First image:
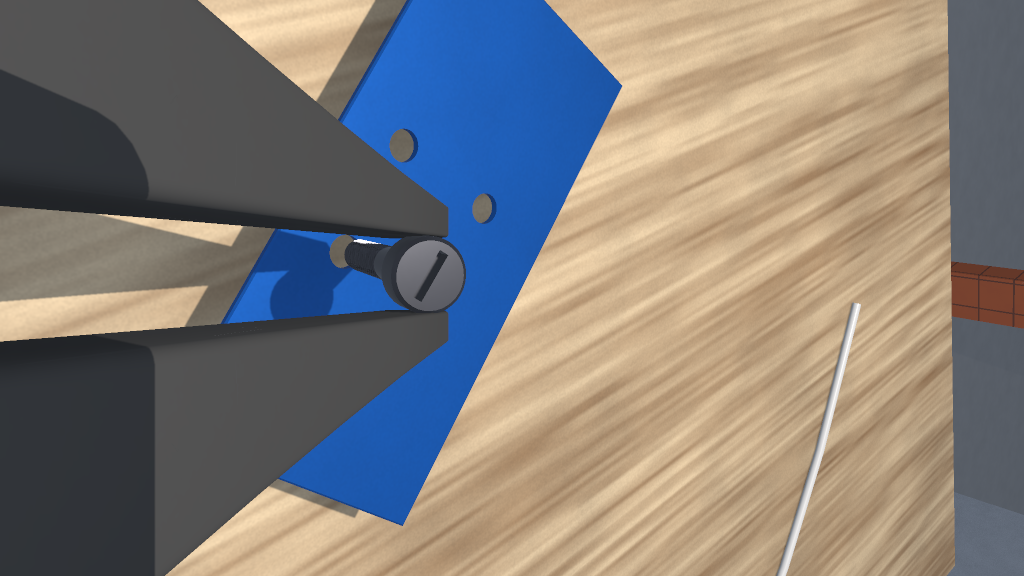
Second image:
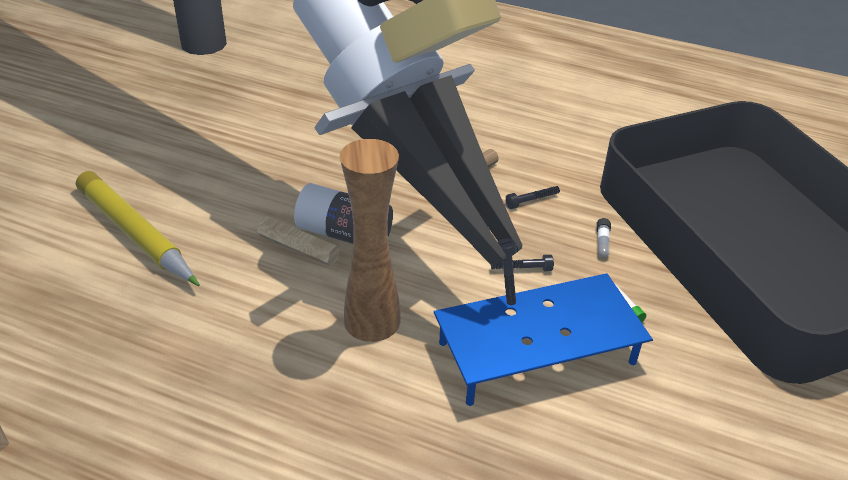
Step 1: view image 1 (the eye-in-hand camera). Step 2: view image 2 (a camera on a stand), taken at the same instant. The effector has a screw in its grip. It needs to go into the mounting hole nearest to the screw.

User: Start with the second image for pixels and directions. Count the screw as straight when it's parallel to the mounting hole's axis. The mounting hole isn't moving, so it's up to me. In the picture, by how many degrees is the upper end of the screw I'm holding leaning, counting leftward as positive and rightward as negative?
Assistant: 11°
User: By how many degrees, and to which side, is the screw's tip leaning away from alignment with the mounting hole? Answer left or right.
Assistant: 11 degrees, right
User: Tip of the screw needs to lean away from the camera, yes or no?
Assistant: Yes
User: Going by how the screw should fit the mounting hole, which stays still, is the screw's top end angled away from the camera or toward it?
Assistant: The top end is angled 10 degrees away from the camera.
